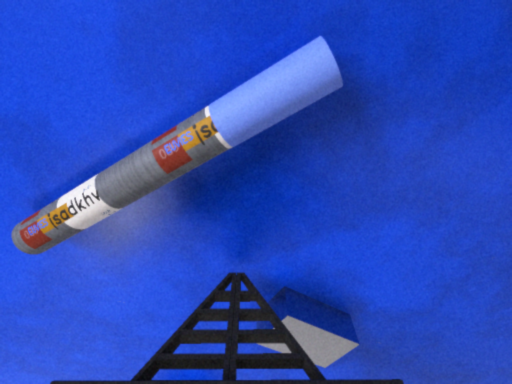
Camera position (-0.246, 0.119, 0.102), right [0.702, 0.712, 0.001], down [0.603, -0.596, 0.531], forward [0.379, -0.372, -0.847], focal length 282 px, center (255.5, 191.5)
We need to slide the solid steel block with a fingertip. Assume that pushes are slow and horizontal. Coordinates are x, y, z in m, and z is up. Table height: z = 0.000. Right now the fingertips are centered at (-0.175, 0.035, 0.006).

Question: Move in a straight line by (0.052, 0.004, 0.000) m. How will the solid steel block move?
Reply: It slides, and turns clockwise by about 35° (seen from above).

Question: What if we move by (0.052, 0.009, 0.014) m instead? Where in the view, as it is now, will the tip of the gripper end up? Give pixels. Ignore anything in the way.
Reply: (321, 339)

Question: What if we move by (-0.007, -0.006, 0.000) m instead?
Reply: (217, 275)
